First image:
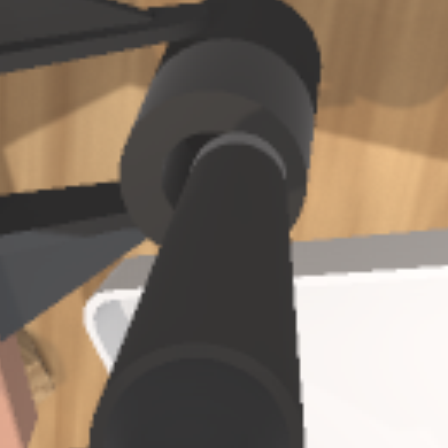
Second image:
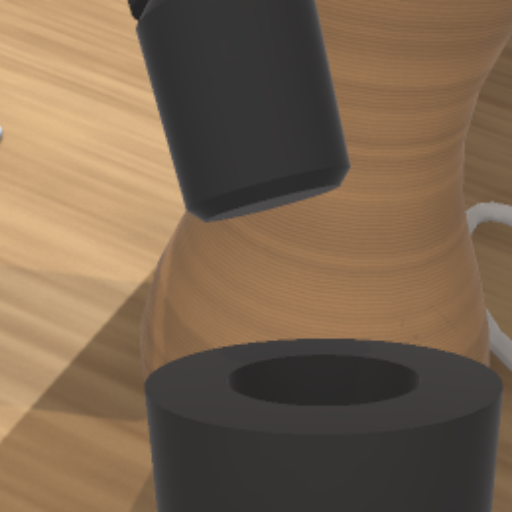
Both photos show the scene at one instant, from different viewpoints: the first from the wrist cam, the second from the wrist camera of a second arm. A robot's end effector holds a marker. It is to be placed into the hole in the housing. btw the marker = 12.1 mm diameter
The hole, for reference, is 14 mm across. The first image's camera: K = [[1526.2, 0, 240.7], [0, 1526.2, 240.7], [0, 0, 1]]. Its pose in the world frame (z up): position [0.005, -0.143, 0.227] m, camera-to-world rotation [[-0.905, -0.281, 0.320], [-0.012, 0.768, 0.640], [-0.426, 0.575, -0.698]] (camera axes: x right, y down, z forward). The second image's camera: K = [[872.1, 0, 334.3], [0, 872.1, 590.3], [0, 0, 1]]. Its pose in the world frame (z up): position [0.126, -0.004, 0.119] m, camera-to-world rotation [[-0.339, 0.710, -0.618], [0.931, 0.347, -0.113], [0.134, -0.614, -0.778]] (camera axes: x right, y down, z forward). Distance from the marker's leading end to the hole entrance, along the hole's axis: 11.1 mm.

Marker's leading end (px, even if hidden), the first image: x=238, y=179
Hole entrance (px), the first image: x=212, y=180
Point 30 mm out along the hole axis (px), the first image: x=185, y=279
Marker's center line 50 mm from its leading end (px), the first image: x=227, y=251
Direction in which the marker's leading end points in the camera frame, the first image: [0.02, -0.18, 0.98]
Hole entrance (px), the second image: x=323, y=377
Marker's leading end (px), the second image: x=271, y=204
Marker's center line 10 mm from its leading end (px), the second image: x=233, y=47
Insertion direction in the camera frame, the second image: [0.00, 0.88, 0.48]
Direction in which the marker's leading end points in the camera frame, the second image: [0.24, 0.91, 0.35]
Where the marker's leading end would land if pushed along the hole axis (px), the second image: x=276, y=359
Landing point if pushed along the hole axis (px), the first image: x=245, y=147
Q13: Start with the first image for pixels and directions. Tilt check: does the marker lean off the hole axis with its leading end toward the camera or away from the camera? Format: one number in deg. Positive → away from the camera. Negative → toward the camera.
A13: 16
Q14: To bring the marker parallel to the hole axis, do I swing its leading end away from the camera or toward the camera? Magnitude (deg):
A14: Toward, 16 degrees
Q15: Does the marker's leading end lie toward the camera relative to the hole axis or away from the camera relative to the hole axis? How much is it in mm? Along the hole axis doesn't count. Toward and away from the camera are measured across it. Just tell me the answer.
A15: Toward, 5.9 mm
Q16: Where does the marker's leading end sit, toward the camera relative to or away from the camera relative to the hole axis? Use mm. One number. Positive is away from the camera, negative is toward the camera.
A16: -5.9
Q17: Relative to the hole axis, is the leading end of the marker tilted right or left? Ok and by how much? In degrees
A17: 0 degrees
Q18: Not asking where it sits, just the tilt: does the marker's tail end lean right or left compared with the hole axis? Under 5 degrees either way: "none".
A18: none
